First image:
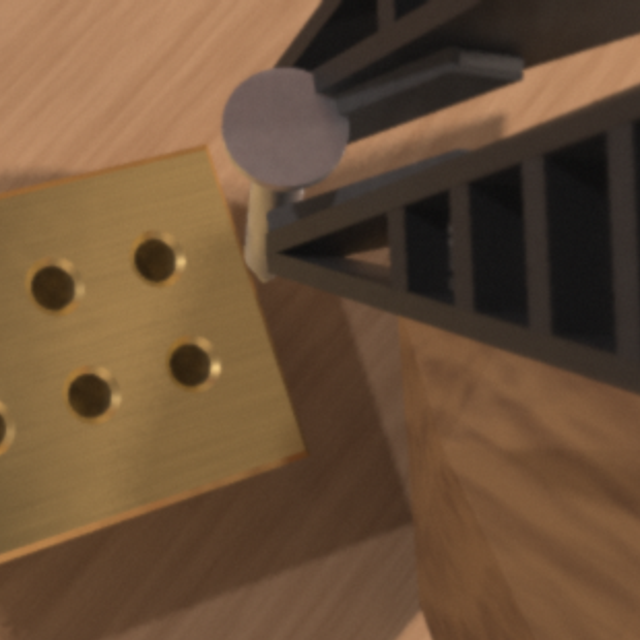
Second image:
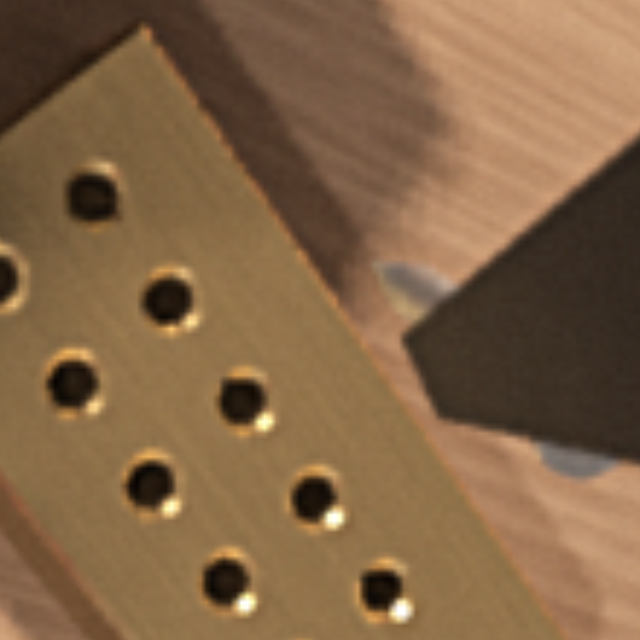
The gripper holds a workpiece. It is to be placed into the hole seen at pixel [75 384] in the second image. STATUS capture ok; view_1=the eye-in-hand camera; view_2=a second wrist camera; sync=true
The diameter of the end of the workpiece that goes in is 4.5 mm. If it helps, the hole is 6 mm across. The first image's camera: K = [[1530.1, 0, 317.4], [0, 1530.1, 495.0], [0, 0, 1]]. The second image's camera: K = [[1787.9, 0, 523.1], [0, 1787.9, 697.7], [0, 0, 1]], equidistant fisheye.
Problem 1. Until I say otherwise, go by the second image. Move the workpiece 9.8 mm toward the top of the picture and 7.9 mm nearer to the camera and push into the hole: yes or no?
No. That move goes the wrong way. Tilt the workpiece's rear end 21° toward the top of the picture, pivoting on its tip. Shift the workpiece 9.8 mm toward the bottom of the picture and 7.9 mm nearer to the camera. Then slide it straight in.
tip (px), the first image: (264, 279)
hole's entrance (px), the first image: (55, 286)
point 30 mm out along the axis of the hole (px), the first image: (122, 230)
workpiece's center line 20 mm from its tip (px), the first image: (275, 198)
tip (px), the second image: (376, 264)
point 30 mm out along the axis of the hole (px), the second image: (182, 384)
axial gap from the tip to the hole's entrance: 54.2 mm
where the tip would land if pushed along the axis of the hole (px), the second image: (137, 291)
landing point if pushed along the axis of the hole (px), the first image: (109, 368)
